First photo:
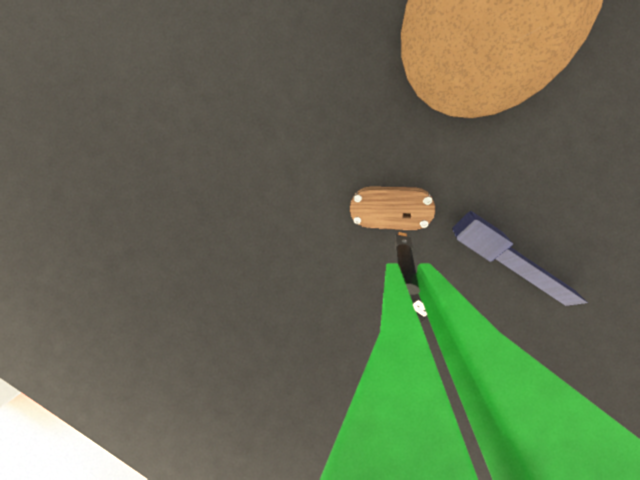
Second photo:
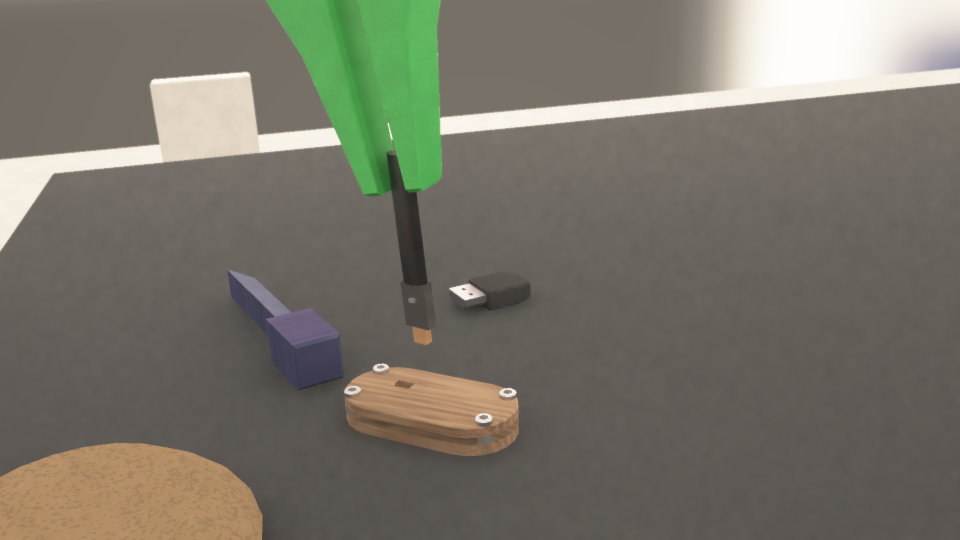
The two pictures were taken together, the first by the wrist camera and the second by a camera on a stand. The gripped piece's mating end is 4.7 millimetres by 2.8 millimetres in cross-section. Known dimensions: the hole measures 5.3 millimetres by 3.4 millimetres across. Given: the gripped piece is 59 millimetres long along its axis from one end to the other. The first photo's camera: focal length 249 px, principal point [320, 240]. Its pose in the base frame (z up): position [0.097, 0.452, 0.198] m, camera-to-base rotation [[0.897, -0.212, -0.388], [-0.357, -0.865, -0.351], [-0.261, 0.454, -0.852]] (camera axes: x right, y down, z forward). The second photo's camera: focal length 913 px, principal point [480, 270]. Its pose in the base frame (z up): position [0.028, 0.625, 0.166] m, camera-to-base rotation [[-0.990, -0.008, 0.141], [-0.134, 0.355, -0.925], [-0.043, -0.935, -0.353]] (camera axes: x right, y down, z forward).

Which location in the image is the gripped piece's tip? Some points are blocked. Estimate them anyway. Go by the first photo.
[402, 234]
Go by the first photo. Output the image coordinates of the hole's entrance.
[407, 215]
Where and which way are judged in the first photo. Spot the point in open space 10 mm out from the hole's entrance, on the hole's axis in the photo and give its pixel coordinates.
[407, 221]
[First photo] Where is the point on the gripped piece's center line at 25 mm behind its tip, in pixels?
[404, 252]
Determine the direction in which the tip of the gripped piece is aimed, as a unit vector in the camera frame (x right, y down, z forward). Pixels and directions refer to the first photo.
[0.23, -0.41, 0.88]
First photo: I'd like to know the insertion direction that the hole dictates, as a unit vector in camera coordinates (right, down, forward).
[0.26, -0.45, 0.85]
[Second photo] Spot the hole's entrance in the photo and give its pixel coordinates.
[403, 384]
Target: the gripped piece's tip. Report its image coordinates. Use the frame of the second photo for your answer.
[423, 341]
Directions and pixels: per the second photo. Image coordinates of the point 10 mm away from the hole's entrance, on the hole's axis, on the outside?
[401, 354]
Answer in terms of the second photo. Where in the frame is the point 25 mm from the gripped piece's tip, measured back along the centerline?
[413, 265]
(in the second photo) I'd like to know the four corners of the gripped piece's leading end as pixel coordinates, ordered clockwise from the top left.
[414, 342], [420, 338], [432, 341], [426, 345]
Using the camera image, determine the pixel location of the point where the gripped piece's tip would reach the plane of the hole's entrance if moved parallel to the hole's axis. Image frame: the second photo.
[425, 373]
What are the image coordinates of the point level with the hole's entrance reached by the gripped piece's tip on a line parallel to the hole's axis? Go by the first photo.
[401, 227]
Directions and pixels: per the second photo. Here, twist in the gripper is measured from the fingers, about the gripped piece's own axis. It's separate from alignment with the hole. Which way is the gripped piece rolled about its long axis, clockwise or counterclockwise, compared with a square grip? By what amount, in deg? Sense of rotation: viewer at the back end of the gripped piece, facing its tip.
Can't tell exactly from this view: somewhere between 25° clockwise and 6° counterclockwise. A closer look or another angle would help.
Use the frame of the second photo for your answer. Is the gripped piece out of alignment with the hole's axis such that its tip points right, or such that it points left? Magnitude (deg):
3° right
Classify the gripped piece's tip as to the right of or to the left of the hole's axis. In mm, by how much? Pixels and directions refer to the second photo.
7 mm right
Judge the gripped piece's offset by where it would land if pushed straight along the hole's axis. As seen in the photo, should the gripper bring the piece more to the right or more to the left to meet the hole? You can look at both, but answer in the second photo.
It should bring it more to the left.
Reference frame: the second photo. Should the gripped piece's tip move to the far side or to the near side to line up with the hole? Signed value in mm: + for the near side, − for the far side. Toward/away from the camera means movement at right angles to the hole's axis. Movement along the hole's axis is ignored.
+6
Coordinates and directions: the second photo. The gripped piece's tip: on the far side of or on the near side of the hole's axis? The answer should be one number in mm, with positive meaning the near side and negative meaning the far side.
-6
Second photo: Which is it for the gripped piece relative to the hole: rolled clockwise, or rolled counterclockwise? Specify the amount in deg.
Unclear from this view: somewhere between 27° clockwise and 4° counterclockwise. A closer look or another angle would help.
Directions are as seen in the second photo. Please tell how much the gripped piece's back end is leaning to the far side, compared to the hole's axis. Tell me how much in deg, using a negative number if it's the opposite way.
-1
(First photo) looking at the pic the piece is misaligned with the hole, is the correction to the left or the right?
to the right
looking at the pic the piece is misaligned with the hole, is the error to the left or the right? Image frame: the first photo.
to the left
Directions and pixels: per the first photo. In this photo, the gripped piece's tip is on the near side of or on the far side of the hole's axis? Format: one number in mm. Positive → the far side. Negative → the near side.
+8
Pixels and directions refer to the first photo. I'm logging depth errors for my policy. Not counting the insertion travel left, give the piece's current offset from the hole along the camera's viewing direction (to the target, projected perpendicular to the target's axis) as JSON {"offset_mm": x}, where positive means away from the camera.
{"offset_mm": 8}
